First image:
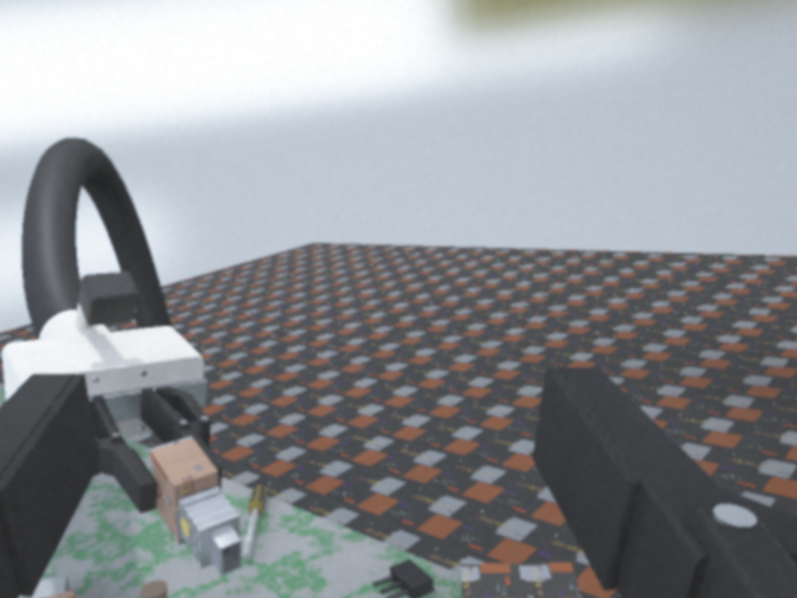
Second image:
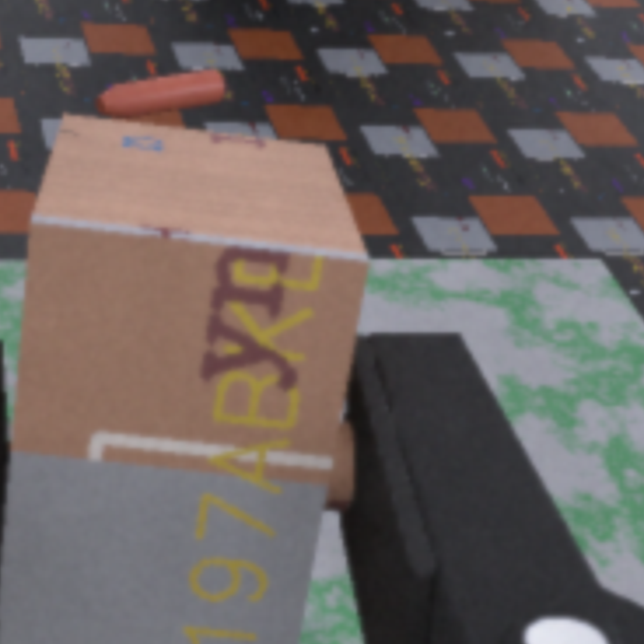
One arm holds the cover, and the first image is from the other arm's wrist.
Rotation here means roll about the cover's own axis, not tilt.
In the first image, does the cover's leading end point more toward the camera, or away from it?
toward

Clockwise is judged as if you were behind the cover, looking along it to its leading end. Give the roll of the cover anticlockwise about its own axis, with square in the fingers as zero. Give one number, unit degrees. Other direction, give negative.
-7.6
